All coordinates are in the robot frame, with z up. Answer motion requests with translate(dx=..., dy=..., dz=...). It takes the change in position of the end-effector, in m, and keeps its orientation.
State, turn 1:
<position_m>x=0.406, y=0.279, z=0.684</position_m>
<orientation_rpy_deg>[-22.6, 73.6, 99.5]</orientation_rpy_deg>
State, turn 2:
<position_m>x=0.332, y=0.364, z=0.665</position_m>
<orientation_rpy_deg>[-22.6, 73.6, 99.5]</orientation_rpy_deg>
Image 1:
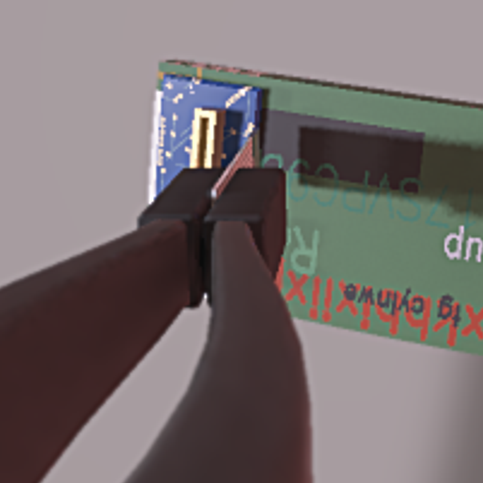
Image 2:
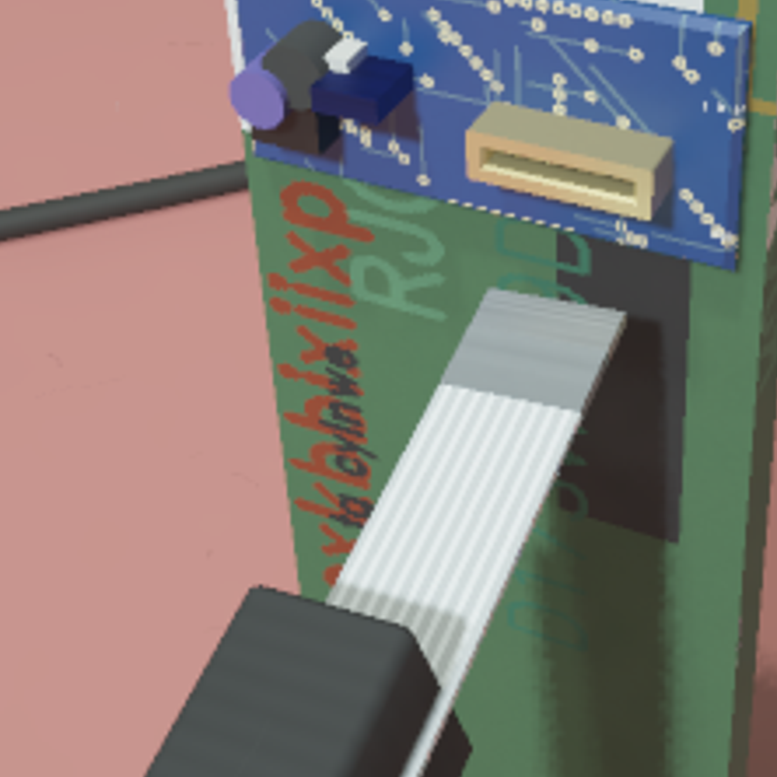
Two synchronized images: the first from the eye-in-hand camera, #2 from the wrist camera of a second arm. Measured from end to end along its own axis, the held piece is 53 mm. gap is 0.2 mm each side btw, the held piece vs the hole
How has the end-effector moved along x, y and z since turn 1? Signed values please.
x=-0.074, y=0.085, z=-0.019
